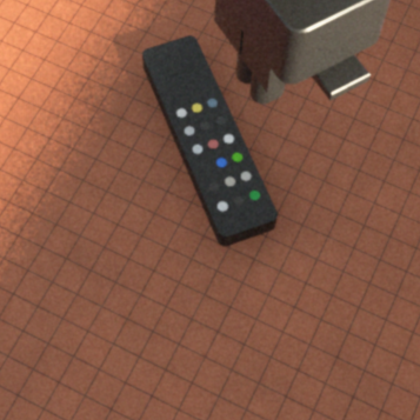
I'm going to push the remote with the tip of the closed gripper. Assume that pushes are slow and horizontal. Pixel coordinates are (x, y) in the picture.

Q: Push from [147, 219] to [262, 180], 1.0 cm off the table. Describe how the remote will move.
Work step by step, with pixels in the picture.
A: In the picture, it goes mostly right.
The center of mass is at [206, 136].
The push's line passes below the center of mass.
Pushing right, below the center of mass, turns it counterclockwise.
Answer: It slides, and turns counterclockwise by about 30° (seen from above).
